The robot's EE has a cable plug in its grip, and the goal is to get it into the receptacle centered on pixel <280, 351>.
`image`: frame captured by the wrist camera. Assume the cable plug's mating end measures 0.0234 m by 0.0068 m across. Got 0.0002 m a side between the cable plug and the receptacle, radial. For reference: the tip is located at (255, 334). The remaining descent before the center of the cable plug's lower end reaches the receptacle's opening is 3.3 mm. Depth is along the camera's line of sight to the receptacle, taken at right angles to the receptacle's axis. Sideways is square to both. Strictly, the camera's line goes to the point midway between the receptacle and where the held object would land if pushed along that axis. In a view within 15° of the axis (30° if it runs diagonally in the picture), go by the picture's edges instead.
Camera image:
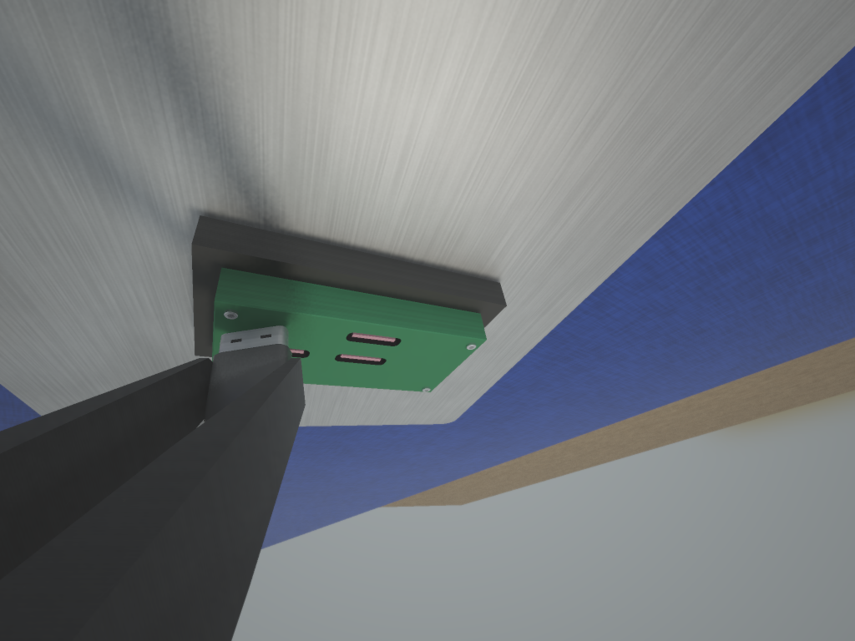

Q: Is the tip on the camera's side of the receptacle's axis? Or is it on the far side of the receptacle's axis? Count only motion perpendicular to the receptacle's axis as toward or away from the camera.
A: Camera's side

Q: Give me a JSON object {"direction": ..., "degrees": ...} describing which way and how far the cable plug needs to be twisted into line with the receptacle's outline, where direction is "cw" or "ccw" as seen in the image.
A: {"direction": "cw", "degrees": 25}

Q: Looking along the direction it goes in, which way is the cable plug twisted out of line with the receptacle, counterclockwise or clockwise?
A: It's twisted 25° counterclockwise out of line.

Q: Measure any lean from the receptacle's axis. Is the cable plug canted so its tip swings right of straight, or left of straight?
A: Left

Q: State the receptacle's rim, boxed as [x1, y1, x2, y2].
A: [249, 345, 309, 357]

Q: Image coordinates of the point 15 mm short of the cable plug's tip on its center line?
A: (252, 369)

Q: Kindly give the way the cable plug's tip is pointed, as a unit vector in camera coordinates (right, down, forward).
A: [-0.18, -0.81, 0.56]

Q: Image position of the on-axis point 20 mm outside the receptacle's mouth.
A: (276, 396)

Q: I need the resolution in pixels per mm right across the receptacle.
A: 2.5

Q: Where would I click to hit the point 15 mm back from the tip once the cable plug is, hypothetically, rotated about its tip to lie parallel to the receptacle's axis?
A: (250, 370)

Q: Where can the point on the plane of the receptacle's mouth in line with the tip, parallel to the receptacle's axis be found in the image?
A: (256, 326)
